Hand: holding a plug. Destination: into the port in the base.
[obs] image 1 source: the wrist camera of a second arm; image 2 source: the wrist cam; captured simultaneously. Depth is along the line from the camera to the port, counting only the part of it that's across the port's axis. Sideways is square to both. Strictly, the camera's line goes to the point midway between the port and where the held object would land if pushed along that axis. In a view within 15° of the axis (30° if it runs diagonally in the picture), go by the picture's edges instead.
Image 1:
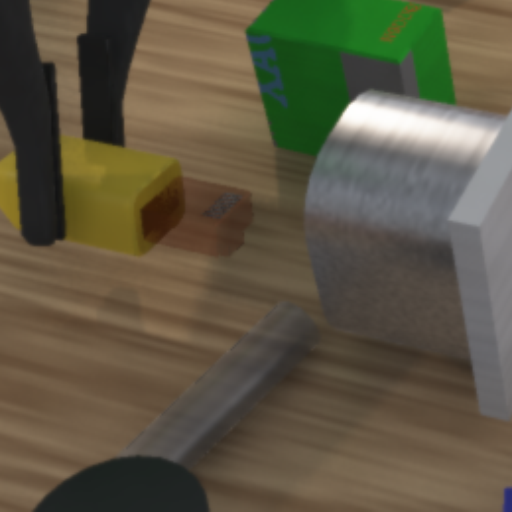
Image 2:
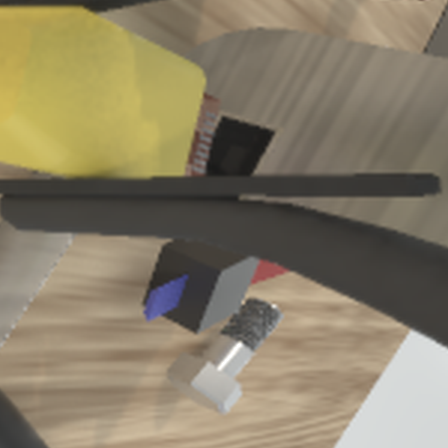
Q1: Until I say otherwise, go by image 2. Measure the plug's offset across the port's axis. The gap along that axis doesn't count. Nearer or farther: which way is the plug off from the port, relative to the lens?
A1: Nearer
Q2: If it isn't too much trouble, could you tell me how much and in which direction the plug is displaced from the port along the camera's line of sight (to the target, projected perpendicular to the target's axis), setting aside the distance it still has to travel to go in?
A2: 1.9 mm toward the camera
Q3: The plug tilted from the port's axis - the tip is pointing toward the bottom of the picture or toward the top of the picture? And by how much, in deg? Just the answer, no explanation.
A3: 0.0 degrees
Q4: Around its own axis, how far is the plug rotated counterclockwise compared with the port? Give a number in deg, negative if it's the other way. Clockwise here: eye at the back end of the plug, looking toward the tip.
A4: 12.6
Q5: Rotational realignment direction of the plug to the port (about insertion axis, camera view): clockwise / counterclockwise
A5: clockwise
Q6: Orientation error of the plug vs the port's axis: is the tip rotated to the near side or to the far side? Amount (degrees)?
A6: 0.0 degrees
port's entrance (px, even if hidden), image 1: (353, 257)
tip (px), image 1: (235, 223)
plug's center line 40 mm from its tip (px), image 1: (38, 181)
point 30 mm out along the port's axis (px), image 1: (200, 224)
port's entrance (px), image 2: (229, 159)
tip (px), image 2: (181, 141)
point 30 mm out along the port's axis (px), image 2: (139, 128)
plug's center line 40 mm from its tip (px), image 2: (16, 83)
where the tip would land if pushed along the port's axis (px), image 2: (244, 163)
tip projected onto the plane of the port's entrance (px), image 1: (352, 249)
